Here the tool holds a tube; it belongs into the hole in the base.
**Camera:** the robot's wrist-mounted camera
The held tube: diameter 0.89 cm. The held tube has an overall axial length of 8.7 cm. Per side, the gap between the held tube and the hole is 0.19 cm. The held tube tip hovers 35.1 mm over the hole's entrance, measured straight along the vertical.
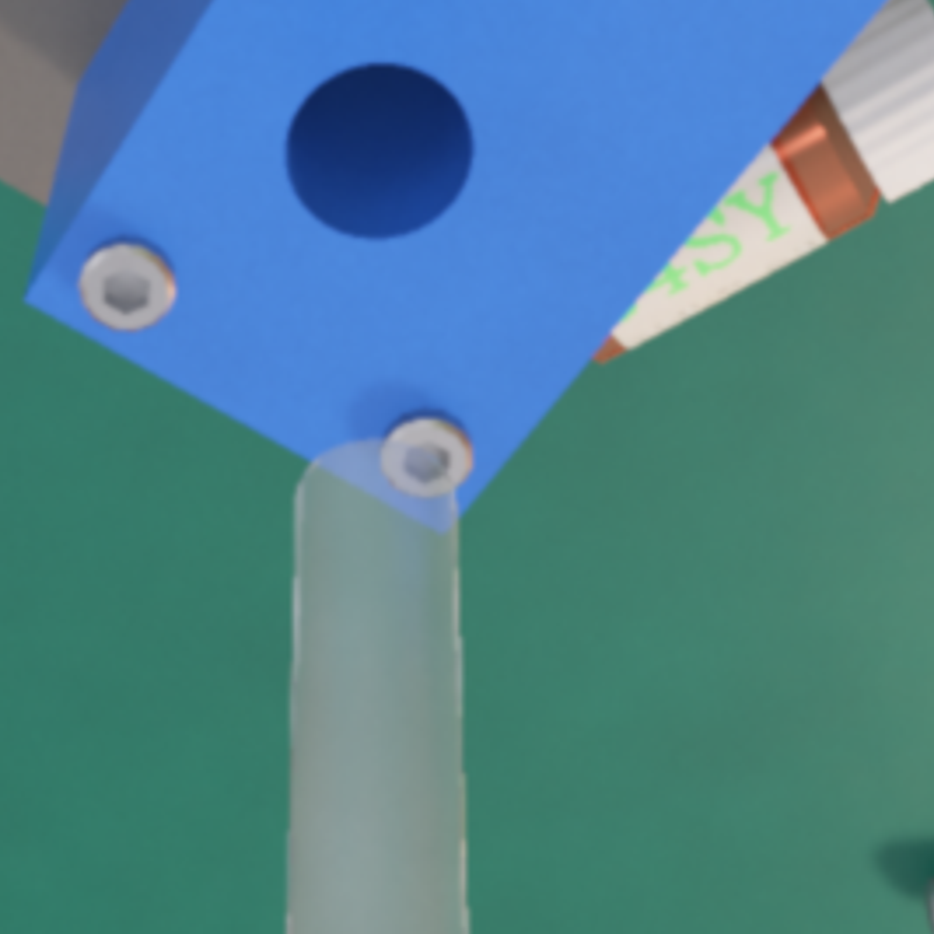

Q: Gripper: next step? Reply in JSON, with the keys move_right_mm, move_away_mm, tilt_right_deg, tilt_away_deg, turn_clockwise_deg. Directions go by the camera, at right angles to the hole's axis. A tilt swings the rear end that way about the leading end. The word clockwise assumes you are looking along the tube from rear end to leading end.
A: {"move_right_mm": 0.8, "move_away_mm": -4.6, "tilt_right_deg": 1, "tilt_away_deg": -22, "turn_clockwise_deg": 0}
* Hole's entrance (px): (378, 153)
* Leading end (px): (375, 482)
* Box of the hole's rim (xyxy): [285, 63, 473, 239]
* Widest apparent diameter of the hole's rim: 189 px
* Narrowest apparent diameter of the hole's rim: 175 px
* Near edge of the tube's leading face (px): (373, 439)
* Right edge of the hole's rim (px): (473, 147)
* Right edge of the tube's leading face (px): (446, 481)
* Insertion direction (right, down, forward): [0.08, -0.59, 0.81]
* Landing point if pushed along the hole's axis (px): (368, 216)
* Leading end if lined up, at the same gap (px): (387, 411)
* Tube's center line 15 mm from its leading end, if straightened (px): (379, 637)
